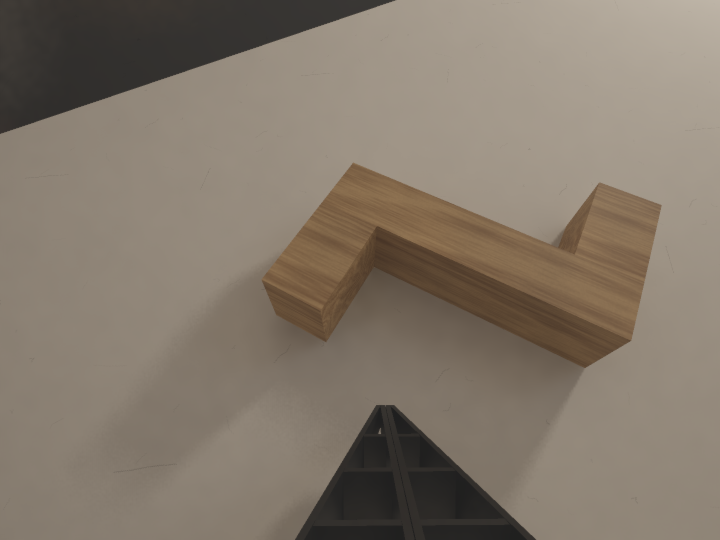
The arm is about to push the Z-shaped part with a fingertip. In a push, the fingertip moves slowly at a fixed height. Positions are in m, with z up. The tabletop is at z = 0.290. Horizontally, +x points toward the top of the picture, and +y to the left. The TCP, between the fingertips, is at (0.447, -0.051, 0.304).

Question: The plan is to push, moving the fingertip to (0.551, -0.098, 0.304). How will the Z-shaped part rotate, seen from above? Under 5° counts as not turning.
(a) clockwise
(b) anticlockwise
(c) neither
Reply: a
